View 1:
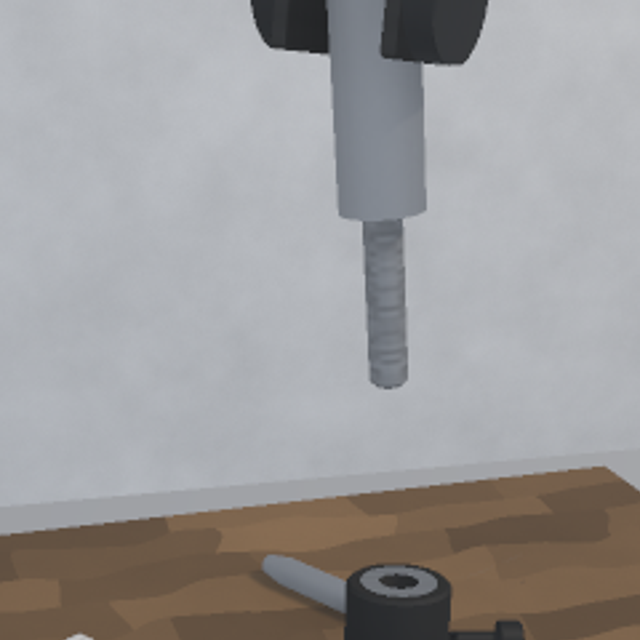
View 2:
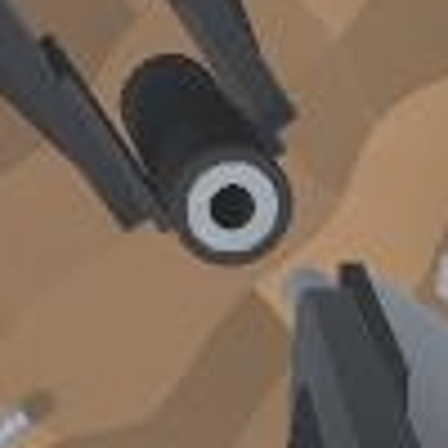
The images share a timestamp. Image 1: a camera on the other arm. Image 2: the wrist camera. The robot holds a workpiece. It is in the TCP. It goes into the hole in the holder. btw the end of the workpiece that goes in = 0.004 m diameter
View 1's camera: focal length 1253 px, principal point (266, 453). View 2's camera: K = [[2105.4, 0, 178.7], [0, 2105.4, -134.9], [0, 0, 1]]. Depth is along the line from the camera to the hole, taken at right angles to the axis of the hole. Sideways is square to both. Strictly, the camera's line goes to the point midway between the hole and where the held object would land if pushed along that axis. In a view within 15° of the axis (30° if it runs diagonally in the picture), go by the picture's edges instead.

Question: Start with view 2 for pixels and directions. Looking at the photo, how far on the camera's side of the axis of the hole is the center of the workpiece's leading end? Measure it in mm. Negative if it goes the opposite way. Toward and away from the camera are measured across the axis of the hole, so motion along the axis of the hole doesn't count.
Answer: -2.2

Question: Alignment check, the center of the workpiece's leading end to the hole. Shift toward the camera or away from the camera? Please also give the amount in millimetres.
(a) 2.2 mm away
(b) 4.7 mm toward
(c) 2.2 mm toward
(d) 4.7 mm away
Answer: c

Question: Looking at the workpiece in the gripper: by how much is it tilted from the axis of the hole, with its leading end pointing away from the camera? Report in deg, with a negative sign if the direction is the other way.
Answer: 5

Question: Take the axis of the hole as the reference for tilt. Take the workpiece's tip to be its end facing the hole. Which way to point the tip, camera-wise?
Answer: Toward the camera.

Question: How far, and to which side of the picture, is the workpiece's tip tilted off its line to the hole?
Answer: 5° to the left

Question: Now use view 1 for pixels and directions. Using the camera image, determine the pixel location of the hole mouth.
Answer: (398, 581)

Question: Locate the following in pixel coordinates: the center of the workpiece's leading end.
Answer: (389, 384)

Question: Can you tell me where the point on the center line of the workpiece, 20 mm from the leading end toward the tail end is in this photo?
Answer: (381, 190)

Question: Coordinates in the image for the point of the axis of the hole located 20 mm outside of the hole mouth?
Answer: (406, 399)

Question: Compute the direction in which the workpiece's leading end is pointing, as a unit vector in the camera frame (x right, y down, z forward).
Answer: [0.07, 0.92, 0.38]

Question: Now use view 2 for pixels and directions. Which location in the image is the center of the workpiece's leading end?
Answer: (304, 290)

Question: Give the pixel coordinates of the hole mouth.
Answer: (232, 207)

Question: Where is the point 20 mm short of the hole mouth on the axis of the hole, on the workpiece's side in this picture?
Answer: (272, 273)

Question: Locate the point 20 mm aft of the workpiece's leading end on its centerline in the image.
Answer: (366, 340)

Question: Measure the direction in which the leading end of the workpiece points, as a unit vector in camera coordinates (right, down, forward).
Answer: [-0.16, 0.02, 0.99]

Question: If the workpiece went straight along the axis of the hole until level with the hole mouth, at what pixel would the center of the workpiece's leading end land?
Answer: (258, 218)

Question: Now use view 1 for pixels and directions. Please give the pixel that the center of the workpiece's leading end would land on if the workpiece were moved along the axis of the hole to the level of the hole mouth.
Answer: (381, 573)

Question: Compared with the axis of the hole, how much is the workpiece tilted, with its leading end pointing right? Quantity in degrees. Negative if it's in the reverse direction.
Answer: 4

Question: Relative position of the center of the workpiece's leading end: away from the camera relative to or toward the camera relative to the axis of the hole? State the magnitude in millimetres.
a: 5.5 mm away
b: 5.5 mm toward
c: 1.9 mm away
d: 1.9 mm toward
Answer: c

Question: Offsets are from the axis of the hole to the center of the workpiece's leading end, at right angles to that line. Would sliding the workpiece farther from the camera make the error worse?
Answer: Yes
